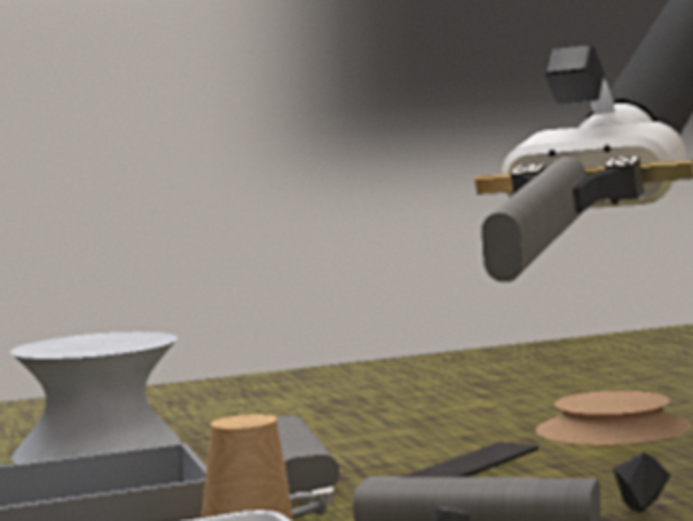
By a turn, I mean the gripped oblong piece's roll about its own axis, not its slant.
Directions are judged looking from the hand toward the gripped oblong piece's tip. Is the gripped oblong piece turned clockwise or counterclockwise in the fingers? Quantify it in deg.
5 degrees counterclockwise
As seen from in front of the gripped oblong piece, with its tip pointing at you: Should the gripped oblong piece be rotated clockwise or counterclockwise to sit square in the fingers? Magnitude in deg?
5 degrees counterclockwise
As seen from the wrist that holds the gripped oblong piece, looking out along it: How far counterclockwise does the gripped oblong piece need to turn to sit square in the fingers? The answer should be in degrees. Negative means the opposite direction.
-5
